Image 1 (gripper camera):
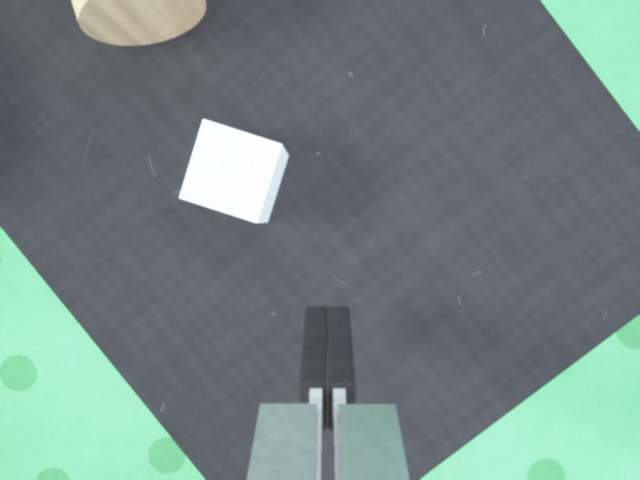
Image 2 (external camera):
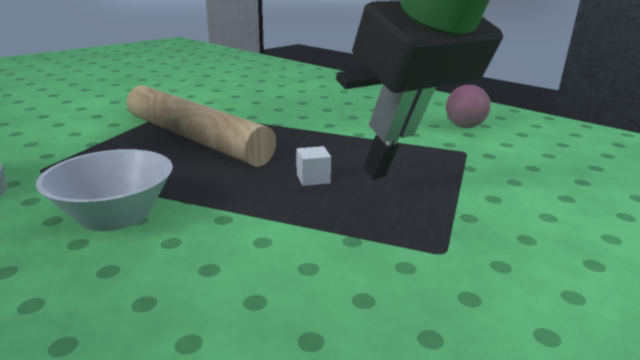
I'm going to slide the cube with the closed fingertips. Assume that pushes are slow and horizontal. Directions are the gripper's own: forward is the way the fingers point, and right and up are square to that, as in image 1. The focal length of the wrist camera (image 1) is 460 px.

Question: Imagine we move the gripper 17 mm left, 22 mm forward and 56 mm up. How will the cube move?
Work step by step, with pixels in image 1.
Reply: The push goes from (327, 325) to (274, 142).
In image 1, it goes mostly up.
The center of mass is at (238, 175). Projected to the push's height, it's at (234, 173).
The push's line passes right of the center of mass.
Pushing up, right of the center of mass, turns it counterclockwise.
Answer: It slides, and turns counterclockwise by about 20° (seen from above).

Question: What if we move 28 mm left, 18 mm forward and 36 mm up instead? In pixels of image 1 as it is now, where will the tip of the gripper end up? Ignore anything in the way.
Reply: (241, 205)

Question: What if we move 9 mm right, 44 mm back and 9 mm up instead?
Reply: (367, 403)
